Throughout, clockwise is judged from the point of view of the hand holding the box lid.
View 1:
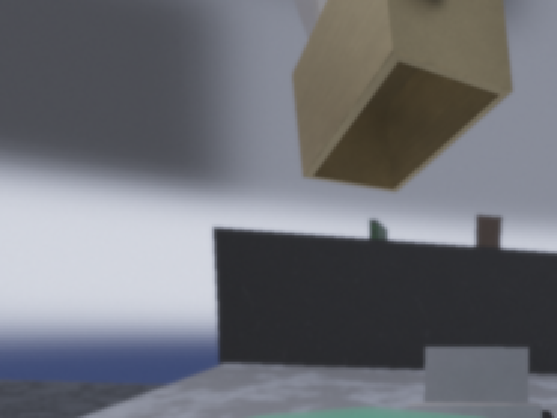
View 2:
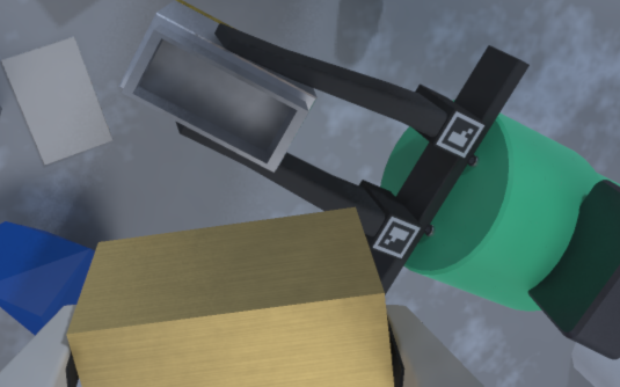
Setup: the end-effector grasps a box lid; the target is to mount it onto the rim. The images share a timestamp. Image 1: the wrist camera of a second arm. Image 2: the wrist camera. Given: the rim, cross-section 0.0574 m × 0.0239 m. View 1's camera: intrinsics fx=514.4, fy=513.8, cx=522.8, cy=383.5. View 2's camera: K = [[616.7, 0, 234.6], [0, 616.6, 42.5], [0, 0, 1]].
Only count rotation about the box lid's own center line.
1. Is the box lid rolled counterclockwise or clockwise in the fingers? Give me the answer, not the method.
Counterclockwise
